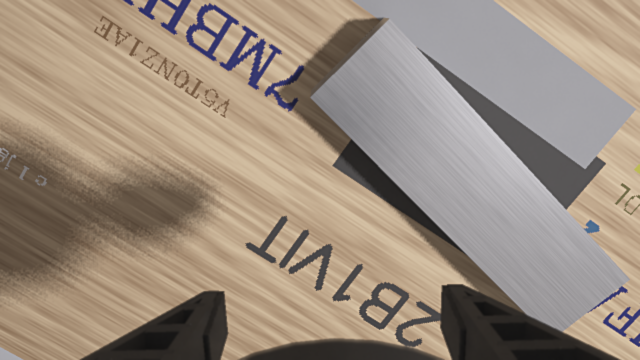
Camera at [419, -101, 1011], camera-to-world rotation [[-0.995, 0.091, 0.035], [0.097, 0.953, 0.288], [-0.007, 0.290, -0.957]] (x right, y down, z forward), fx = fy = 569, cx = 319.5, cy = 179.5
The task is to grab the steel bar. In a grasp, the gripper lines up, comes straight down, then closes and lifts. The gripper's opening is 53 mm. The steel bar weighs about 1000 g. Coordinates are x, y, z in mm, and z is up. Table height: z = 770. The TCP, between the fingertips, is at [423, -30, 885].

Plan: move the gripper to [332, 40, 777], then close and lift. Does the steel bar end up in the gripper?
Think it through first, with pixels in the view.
Open fingertips: [483, 310] and [599, 307]
Their height above the table: 7 mm
Way in: clear.
The fingers overlap it by 14 mm from their tips.
They meet a corner or a slope.
That's too steep for friction to hold.
Answer: No
